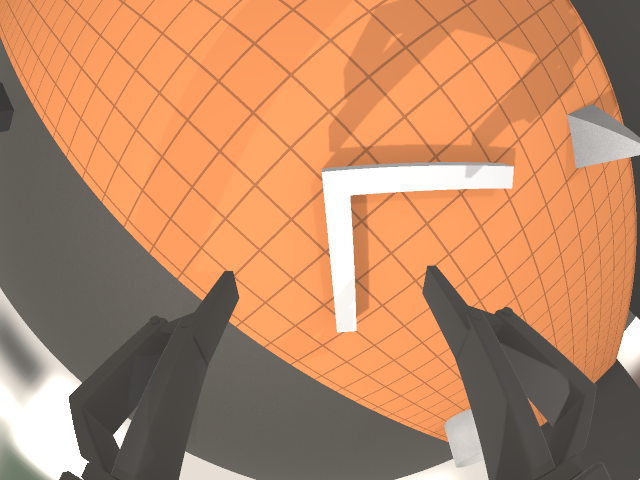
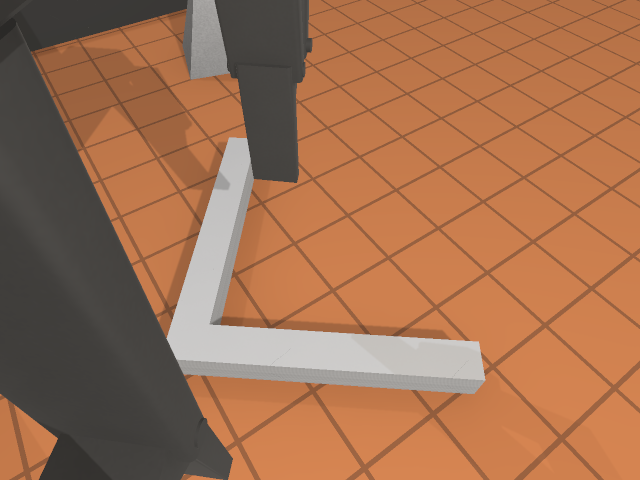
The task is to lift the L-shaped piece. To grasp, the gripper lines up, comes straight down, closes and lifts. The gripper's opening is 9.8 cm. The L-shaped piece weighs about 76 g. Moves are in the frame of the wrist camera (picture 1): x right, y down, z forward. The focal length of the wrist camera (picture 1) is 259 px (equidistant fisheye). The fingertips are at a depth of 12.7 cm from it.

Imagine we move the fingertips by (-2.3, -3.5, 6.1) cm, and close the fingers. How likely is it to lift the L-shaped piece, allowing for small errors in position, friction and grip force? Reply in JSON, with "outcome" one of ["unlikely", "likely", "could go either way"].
{"outcome": "likely"}

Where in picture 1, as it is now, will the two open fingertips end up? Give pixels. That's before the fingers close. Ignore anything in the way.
(232, 224) and (362, 220)

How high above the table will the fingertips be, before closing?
1.0 cm
